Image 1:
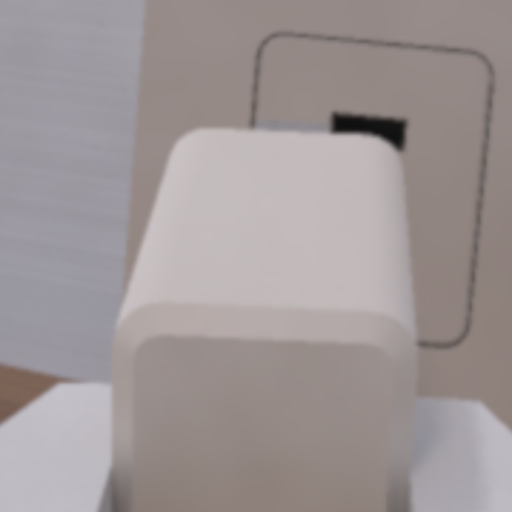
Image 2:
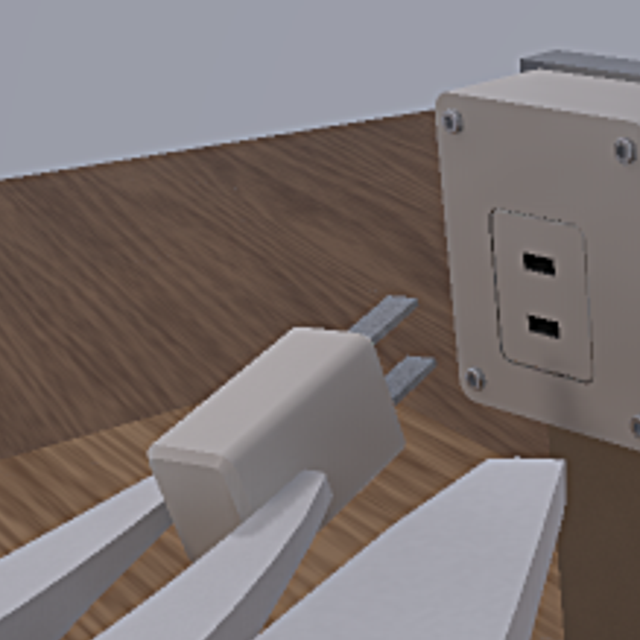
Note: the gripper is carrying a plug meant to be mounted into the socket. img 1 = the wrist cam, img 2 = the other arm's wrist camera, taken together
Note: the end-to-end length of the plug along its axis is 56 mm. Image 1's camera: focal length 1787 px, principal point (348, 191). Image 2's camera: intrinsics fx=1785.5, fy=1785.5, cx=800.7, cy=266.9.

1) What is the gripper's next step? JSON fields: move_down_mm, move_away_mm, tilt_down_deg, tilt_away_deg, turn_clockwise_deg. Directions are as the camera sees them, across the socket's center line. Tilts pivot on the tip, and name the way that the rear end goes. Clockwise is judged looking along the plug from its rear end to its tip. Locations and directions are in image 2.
{"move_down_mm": 2.5, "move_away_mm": -0.5, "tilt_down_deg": -16, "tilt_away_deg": 5, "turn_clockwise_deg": 1}
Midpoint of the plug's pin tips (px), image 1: (290, 195)
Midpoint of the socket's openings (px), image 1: (362, 190)
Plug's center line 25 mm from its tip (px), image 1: (279, 302)
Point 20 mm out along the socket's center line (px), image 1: (326, 209)
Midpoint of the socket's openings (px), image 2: (541, 295)
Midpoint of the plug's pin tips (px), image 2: (414, 329)
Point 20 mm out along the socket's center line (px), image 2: (464, 325)
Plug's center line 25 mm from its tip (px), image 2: (328, 407)
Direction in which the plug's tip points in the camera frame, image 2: [0.41, -0.49, 0.76]
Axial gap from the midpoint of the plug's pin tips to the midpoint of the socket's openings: 30.4 mm
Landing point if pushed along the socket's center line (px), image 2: (535, 284)
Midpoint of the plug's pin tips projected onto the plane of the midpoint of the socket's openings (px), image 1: (350, 170)
